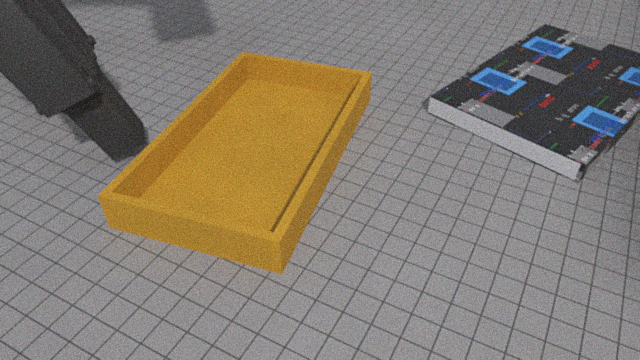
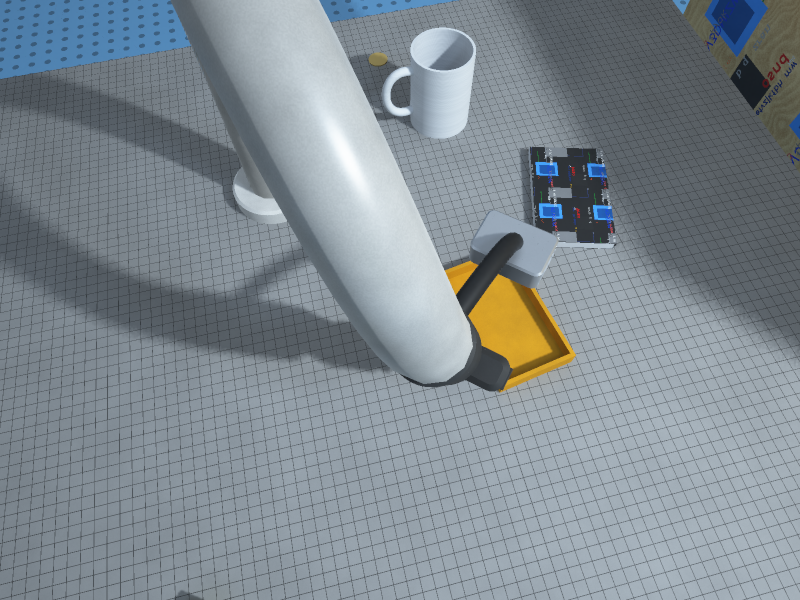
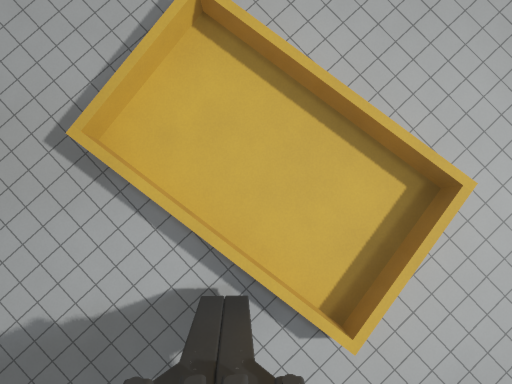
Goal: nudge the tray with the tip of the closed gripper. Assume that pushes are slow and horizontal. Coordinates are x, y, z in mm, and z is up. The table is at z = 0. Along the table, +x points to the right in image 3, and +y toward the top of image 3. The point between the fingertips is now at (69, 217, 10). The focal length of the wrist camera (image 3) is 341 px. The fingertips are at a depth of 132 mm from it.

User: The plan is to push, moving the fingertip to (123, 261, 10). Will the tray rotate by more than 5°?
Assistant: Yes.
